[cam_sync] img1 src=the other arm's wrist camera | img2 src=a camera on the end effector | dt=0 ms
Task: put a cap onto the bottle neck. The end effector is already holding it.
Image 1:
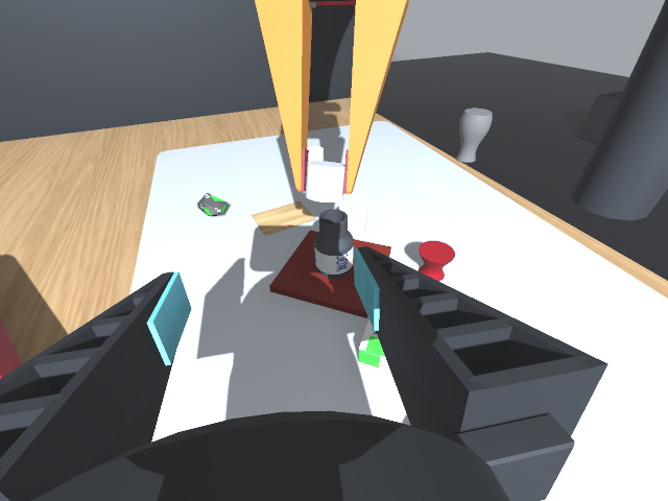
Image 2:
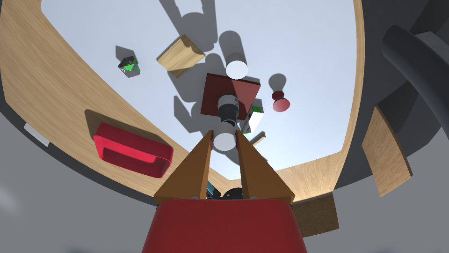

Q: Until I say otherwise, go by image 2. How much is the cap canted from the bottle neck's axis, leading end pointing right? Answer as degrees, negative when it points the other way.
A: -4

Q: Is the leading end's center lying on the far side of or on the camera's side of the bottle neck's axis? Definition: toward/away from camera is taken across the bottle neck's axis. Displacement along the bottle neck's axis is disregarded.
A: camera's side

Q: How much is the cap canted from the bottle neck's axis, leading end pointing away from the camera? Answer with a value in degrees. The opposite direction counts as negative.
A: 17

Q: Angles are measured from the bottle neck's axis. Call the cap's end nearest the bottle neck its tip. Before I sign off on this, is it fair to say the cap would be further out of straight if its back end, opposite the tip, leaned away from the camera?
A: No
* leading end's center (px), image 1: [324, 197]
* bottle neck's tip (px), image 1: [333, 216]
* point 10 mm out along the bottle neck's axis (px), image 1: [333, 204]
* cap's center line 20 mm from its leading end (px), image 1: [326, 169]
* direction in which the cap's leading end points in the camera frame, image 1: [-0.09, 0.91, 0.40]
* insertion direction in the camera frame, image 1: [0.02, 0.76, 0.65]
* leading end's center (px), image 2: [223, 130]
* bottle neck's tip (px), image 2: [228, 124]
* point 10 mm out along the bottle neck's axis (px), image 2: [228, 130]
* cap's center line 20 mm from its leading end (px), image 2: [224, 140]
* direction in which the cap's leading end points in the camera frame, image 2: [-0.07, -0.55, 0.83]
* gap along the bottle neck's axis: 13.3 mm
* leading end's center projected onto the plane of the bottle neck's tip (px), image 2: [223, 122]
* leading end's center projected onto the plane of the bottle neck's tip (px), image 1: [325, 213]
